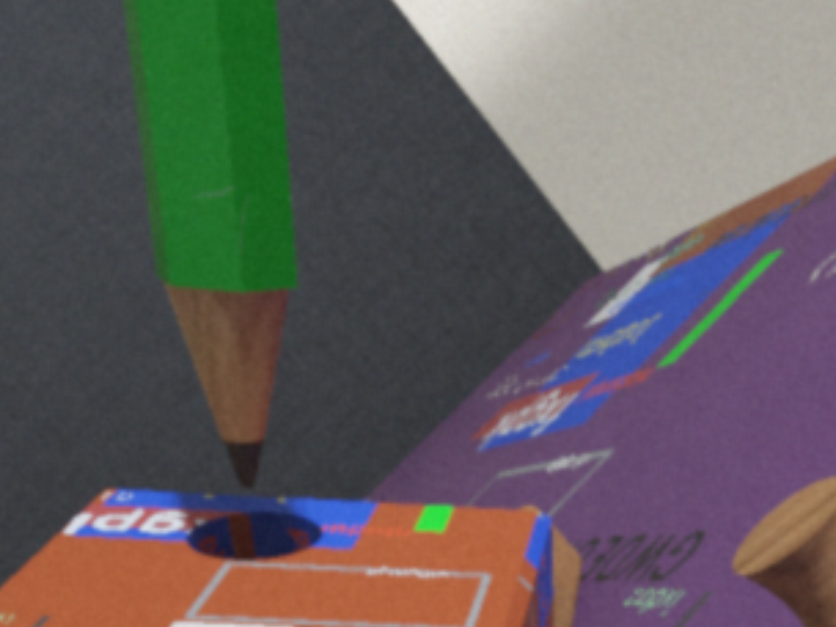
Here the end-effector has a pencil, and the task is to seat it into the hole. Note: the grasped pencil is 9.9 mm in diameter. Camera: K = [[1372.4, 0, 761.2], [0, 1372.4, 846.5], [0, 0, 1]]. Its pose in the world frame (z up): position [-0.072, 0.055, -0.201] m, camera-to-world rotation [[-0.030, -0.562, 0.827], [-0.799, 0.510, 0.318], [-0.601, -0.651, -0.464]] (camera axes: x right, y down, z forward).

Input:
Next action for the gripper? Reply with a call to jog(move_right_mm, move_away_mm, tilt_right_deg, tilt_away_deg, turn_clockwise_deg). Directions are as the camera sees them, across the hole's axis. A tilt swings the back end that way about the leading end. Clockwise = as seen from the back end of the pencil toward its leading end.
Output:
jog(0.0, 2.7, -3, -5, 0)
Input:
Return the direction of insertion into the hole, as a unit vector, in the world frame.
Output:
[0.00, 0.65, -0.76]
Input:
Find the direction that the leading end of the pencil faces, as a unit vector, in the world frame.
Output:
[-0.09, 0.66, -0.74]
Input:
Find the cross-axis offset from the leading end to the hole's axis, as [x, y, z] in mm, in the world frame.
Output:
[2.6, 0.6, 0.5]
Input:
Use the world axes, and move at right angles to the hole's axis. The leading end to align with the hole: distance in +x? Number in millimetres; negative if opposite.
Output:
+2.6
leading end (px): (247, 486)
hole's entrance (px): (255, 535)
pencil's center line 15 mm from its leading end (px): (226, 274)
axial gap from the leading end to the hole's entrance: 5.0 mm
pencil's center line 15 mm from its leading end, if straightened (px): (216, 277)
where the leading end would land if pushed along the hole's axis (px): (257, 548)
